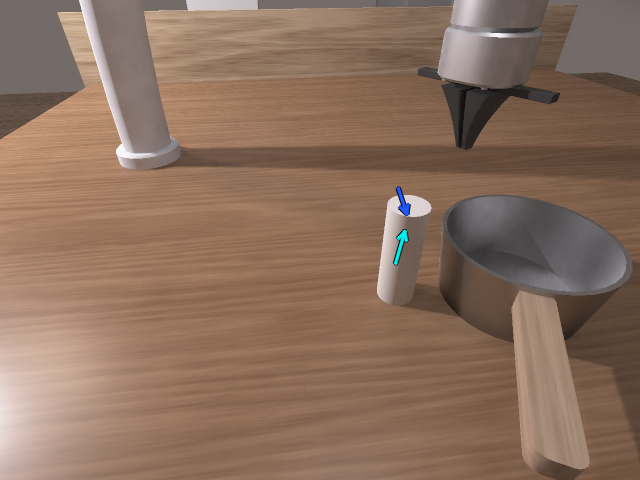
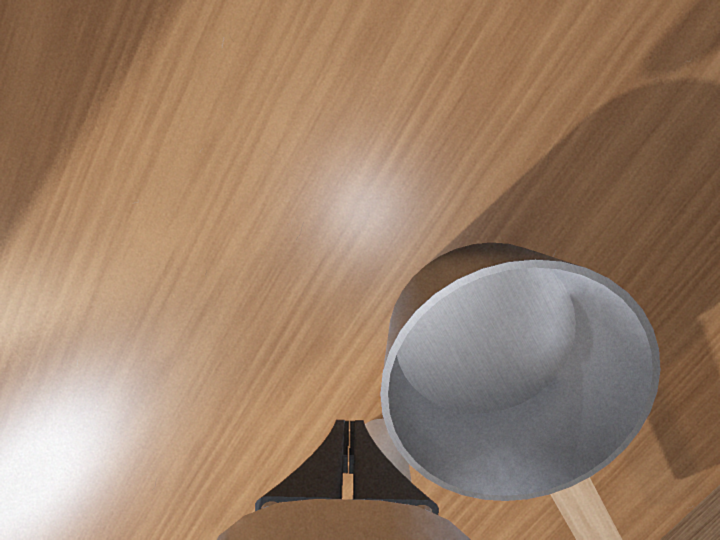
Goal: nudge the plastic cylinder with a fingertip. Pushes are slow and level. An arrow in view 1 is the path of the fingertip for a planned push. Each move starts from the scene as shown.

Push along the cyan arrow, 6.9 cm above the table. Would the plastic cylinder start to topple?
Yes.

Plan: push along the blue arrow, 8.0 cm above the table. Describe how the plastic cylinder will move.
It starts to tip over.
